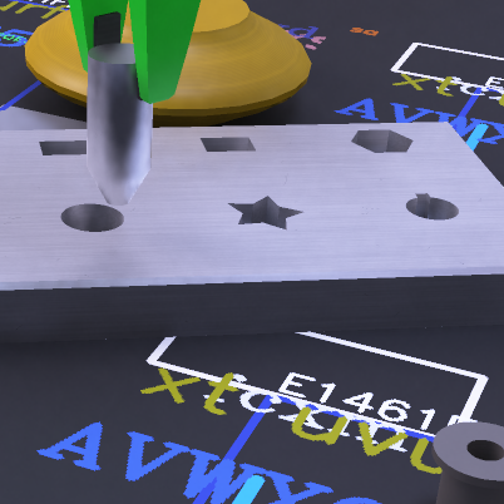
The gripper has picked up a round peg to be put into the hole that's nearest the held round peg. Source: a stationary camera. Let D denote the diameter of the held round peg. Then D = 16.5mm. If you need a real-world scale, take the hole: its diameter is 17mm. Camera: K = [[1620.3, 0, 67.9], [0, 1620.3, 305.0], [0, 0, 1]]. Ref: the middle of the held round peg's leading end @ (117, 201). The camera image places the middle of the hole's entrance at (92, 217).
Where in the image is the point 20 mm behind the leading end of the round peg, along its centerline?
(119, 128)

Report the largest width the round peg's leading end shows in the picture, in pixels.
23 px

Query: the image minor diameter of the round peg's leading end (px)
9 px

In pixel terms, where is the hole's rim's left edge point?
(60, 216)

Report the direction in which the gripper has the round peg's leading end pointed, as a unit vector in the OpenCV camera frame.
[-0.01, 0.89, 0.46]

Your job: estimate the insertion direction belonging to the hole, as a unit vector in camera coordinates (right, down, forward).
[-0.04, 0.87, 0.49]

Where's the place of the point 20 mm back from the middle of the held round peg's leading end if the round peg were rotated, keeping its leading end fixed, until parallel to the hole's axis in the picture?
(121, 129)

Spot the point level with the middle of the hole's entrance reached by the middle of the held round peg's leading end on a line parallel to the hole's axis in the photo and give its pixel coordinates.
(116, 234)

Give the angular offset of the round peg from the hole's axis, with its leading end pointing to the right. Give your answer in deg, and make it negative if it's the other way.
2

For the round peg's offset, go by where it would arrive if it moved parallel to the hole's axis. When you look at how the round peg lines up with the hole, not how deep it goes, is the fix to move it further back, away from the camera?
Yes

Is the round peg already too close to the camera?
Yes

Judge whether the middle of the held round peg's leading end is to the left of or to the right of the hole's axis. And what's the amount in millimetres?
right, 6 mm

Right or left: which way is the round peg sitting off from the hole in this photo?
right
